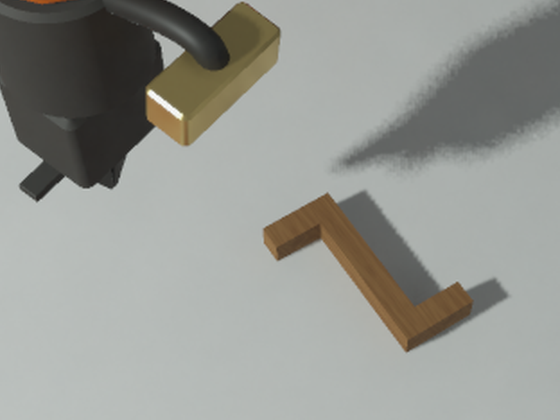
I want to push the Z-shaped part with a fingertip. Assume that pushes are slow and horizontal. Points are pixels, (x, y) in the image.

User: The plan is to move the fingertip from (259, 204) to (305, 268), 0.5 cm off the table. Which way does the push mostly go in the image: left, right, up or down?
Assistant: down

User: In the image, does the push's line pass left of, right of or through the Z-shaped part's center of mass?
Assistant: Left of it

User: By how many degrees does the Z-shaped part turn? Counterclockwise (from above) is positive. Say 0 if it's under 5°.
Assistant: 16
